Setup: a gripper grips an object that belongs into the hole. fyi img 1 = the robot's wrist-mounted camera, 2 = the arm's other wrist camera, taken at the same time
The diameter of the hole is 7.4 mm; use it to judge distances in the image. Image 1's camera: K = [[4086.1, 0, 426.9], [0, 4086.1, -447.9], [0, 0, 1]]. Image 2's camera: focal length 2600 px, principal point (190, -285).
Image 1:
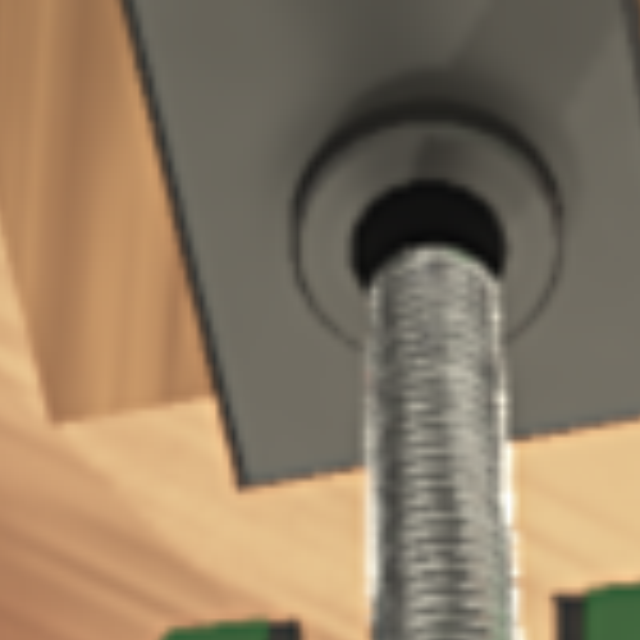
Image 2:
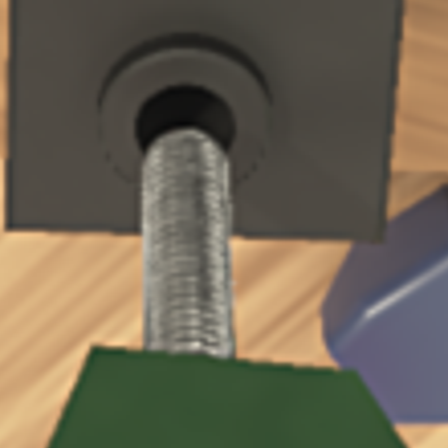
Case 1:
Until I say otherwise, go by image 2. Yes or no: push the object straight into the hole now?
Yes. It's lined up and straight, so slide it straight in.
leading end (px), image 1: (432, 301)
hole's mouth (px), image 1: (428, 250)
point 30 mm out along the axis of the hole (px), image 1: (446, 631)
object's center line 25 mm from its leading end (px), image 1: (444, 626)
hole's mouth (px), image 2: (185, 128)
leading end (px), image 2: (185, 164)
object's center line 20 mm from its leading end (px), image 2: (188, 332)
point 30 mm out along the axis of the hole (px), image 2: (189, 385)
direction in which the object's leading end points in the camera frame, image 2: [-0.01, -0.38, 0.93]
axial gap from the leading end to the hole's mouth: 4.6 mm
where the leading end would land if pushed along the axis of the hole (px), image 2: (184, 129)
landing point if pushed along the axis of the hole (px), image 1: (429, 249)

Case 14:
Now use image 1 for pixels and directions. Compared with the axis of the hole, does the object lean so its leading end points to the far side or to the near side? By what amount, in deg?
0°

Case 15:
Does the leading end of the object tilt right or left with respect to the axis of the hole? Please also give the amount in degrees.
0°
